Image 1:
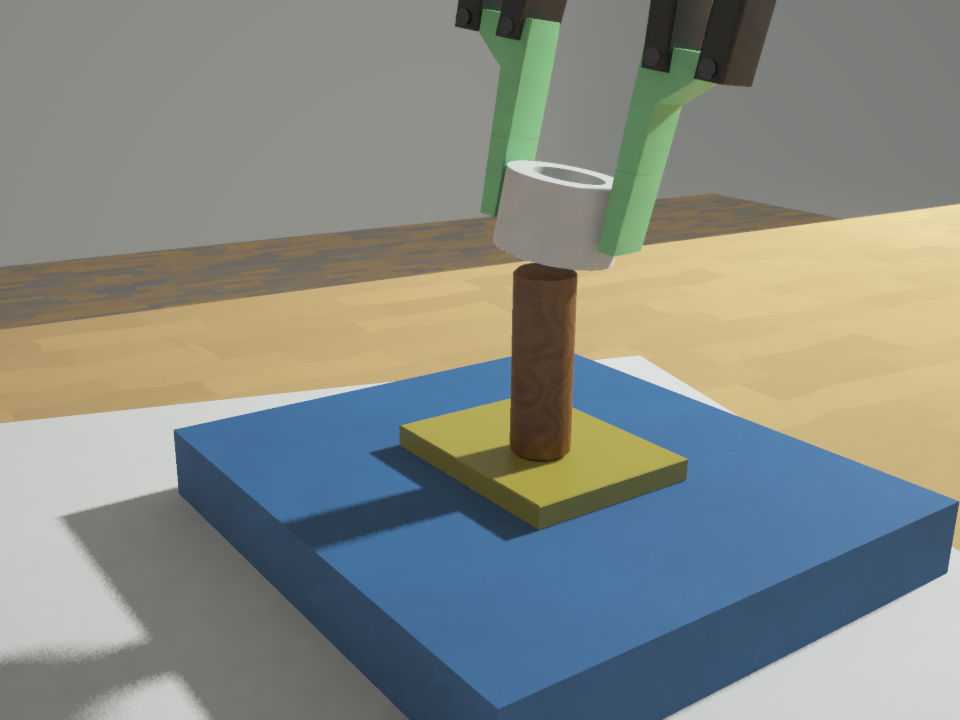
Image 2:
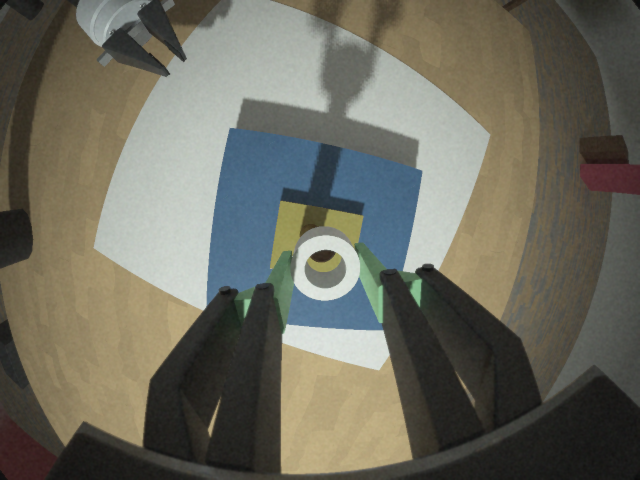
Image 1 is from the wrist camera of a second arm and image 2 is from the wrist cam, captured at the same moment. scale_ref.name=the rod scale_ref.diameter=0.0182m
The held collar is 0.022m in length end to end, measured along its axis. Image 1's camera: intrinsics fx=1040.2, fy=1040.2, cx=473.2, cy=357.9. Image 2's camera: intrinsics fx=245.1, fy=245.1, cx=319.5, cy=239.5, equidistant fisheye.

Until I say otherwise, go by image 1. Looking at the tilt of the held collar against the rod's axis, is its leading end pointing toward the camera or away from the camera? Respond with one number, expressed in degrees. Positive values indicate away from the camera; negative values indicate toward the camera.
1
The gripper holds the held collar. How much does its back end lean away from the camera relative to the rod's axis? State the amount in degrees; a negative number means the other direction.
-1
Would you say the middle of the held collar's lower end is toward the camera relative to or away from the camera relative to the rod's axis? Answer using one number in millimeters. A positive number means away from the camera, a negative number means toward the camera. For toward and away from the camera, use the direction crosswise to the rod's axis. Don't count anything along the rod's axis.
3
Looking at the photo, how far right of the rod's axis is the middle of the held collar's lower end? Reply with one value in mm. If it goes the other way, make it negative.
2
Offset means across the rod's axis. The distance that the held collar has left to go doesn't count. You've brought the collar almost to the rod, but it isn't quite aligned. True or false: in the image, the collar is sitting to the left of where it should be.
False
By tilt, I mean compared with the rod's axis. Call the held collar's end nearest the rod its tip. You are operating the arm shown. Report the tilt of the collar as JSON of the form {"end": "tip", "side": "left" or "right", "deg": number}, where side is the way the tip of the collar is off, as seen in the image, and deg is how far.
{"end": "tip", "side": "left", "deg": 10}
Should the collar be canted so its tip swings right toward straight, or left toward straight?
Right
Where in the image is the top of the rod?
[545, 268]
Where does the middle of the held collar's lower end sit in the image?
[553, 252]
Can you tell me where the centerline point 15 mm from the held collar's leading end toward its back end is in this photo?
[563, 200]
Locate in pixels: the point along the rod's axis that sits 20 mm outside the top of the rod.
[547, 197]
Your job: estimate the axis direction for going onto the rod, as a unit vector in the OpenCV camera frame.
[-0.01, 0.95, 0.31]
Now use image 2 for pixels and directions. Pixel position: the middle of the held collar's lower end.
[323, 255]
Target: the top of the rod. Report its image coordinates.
[322, 248]
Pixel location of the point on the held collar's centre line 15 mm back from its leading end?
[324, 264]
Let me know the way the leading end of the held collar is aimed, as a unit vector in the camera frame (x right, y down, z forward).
[-0.02, -0.25, 0.97]
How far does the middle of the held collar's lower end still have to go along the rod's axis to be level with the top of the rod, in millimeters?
4 mm
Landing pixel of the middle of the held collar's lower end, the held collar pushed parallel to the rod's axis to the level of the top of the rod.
[322, 254]
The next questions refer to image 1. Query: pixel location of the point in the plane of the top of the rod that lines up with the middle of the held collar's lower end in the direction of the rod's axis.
[552, 266]
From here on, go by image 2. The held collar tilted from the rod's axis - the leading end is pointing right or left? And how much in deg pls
8 degrees right
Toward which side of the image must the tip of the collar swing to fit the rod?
Left
